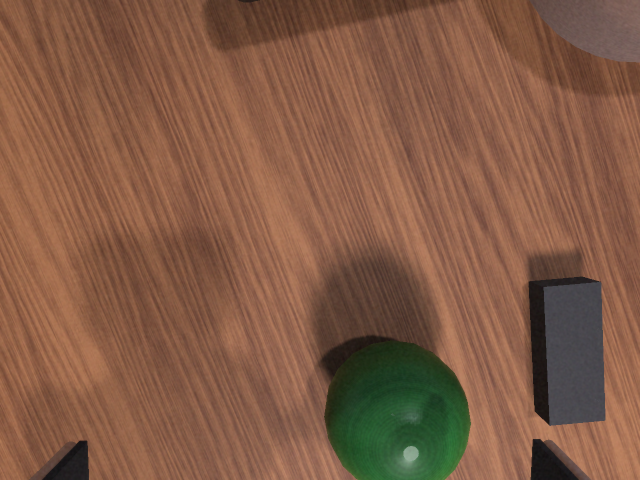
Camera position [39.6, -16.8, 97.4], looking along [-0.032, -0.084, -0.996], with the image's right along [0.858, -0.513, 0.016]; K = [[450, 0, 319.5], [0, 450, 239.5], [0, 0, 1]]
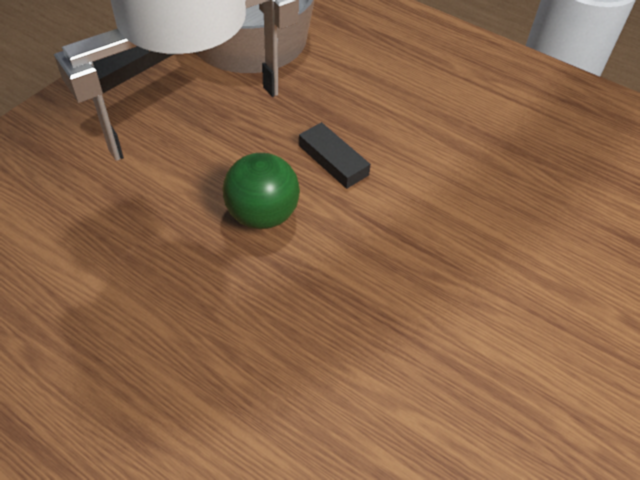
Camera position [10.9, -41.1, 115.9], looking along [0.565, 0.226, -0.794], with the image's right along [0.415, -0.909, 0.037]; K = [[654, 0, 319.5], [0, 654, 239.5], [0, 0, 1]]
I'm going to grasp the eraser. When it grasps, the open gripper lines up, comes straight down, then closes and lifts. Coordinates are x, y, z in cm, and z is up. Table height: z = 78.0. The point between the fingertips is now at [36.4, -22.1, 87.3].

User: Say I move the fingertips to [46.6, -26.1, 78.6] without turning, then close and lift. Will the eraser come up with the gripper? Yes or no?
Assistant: Yes

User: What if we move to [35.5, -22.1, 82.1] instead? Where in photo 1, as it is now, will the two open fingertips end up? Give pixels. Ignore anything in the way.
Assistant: [140, 390] and [436, 389]

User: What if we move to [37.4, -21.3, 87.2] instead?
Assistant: [108, 413] and [547, 412]

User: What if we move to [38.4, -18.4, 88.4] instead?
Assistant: [43, 298] and [553, 298]

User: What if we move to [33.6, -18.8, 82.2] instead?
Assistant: [42, 340] and [344, 340]
